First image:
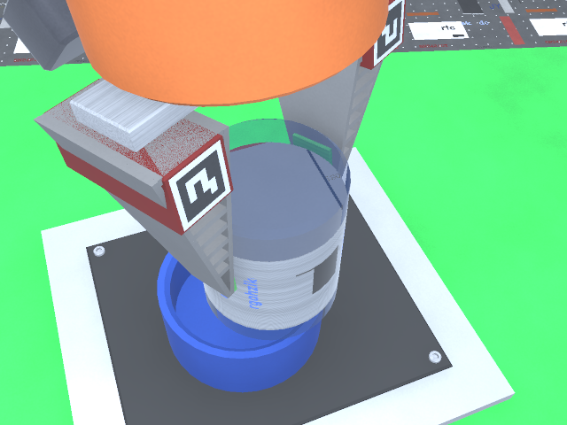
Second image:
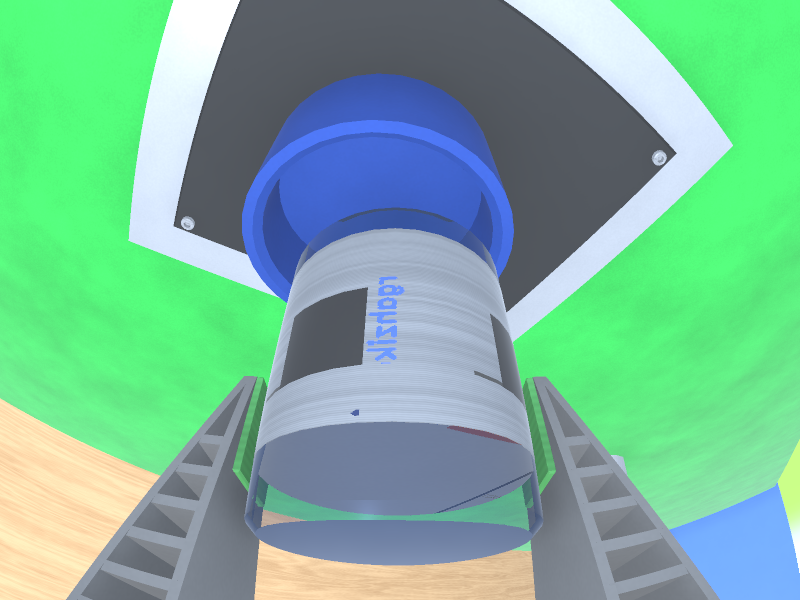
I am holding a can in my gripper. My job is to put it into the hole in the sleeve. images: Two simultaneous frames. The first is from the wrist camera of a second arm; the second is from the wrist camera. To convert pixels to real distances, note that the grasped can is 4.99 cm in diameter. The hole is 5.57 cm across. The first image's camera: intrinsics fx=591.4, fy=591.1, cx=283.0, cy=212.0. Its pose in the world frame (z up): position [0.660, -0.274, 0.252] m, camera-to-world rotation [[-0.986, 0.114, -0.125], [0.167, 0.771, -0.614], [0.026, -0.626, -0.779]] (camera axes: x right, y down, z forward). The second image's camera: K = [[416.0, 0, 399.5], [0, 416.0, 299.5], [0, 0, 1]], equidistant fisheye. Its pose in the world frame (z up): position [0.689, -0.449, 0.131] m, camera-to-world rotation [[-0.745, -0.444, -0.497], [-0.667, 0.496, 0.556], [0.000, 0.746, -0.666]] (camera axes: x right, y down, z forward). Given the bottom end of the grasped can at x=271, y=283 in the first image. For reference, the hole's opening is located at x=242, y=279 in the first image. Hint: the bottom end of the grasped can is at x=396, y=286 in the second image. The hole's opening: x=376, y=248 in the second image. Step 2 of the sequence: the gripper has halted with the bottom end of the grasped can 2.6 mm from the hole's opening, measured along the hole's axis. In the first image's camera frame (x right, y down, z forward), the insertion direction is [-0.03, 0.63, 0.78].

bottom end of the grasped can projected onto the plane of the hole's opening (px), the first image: x=270, y=286
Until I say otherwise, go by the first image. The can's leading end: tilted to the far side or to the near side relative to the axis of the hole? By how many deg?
near side, 1°
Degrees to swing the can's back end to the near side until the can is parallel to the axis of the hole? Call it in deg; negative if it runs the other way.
+1
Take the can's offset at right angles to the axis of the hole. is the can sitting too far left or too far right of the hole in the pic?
too far right
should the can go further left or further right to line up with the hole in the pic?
further left
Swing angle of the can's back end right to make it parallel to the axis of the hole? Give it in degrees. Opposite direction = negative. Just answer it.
+1
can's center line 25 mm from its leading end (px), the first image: x=269, y=243
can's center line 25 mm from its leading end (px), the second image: x=395, y=370
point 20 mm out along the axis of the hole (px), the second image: x=372, y=313
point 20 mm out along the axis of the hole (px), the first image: x=240, y=250
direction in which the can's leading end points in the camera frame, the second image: [0.00, -0.72, 0.69]
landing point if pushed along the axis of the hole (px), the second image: x=396, y=279
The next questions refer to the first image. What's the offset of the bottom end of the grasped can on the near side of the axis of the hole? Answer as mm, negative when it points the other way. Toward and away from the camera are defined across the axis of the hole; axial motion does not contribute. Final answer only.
+3.4
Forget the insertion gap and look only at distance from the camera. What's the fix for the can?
Move it away from the camera.
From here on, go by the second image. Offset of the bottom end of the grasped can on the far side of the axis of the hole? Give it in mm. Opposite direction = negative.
+10.3
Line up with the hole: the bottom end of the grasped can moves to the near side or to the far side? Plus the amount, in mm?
near side, 10.3 mm
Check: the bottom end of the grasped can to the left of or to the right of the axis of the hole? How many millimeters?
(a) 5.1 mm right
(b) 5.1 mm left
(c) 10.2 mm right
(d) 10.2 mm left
a
